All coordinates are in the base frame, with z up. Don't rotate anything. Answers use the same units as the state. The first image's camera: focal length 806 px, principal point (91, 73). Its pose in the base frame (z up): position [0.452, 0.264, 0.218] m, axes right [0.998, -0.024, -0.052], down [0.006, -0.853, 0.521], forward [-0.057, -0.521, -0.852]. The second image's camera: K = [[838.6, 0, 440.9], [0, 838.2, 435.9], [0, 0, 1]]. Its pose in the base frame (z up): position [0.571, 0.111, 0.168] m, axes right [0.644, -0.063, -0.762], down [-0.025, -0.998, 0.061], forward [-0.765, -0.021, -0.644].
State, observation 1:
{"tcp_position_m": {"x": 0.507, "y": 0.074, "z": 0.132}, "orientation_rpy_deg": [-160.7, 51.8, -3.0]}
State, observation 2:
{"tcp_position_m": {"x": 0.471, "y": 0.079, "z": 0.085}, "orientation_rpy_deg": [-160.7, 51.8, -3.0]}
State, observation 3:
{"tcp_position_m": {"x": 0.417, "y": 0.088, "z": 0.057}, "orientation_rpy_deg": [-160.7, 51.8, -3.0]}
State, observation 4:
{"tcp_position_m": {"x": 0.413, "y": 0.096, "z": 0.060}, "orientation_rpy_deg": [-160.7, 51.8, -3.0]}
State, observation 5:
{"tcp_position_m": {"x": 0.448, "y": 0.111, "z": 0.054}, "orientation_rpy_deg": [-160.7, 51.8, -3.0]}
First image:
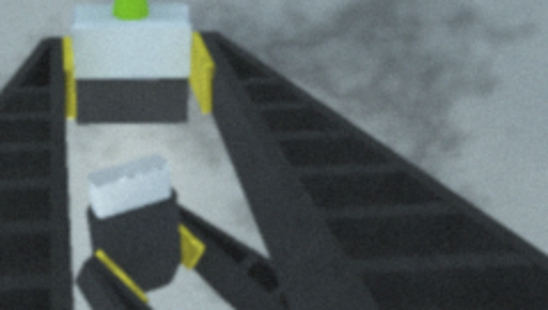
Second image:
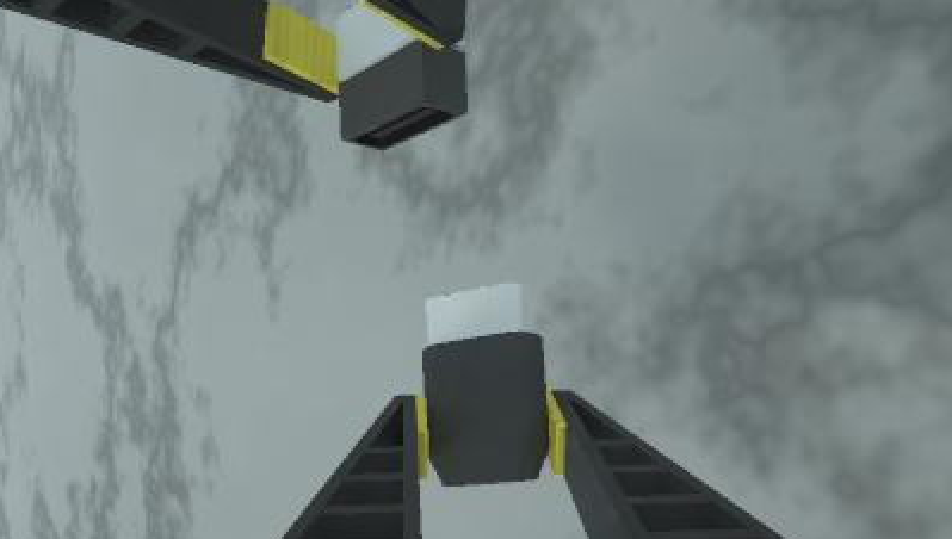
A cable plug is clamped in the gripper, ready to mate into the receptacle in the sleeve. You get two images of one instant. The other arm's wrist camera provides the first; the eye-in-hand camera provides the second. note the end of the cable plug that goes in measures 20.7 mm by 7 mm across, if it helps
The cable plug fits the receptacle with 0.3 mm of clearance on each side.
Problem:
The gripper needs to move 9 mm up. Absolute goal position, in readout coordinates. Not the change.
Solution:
{"x": 0.448, "y": 0.111, "z": 0.063}
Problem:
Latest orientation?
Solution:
[-160.7, 51.8, -3.0]
